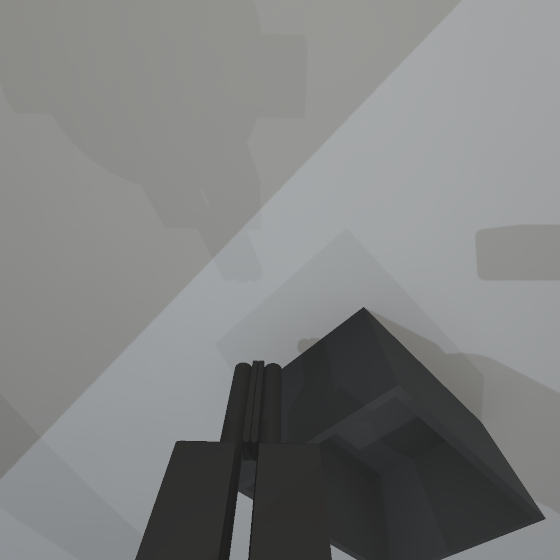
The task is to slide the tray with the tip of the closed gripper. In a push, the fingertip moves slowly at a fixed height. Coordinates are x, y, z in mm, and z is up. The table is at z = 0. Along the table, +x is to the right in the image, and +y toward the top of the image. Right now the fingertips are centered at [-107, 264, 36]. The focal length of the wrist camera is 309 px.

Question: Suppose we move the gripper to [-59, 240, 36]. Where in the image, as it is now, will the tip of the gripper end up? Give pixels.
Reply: [363, 410]

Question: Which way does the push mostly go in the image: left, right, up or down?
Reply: right

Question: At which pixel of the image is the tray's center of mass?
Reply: [374, 439]

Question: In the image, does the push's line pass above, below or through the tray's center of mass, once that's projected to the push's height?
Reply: Above it

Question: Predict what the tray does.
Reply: It slides, and turns clockwise by about 10° (seen from above).
